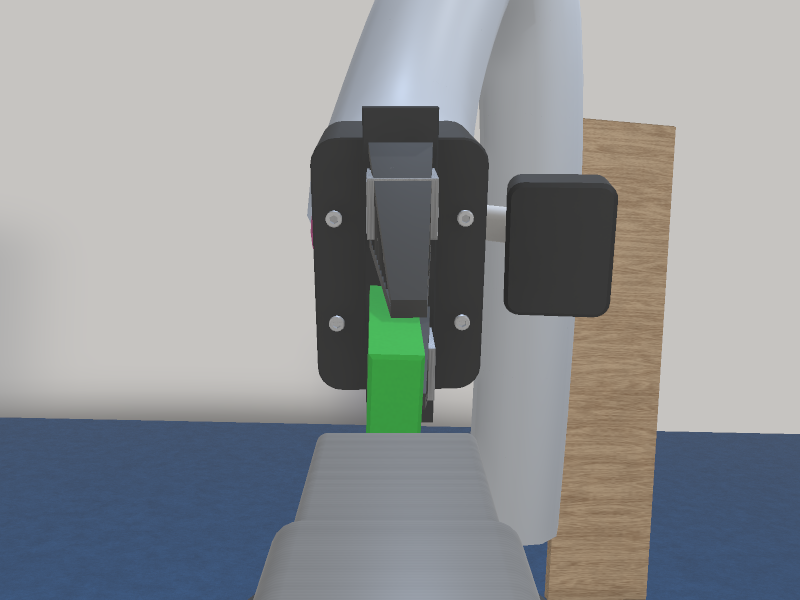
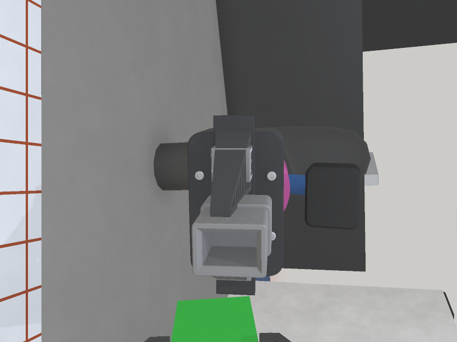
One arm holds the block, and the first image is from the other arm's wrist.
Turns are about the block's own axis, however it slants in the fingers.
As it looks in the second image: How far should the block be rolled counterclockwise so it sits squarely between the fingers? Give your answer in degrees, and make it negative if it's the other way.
-2
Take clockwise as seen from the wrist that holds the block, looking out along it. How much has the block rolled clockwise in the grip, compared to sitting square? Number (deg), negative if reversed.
-2
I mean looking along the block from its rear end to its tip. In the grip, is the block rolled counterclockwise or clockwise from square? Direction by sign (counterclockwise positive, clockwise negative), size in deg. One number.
+2
